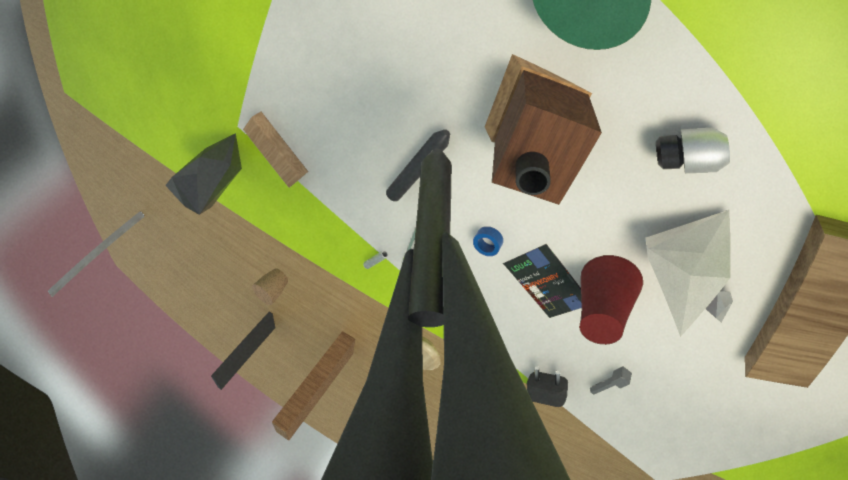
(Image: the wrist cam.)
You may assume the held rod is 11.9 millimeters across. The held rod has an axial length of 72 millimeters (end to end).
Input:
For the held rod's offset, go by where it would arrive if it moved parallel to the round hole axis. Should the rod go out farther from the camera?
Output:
Yes
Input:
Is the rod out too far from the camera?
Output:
No
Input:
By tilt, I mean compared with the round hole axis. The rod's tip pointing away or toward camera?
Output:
toward
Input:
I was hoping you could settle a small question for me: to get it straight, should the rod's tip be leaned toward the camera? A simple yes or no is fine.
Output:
No
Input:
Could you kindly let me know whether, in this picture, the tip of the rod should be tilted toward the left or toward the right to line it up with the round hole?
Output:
The tip should be tilted toward the right.
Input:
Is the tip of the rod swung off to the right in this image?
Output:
No.
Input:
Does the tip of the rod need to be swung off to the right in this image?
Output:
Yes.
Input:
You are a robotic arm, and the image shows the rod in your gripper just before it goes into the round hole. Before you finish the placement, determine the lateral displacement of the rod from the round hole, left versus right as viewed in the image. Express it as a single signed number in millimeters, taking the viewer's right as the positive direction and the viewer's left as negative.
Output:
-41 mm
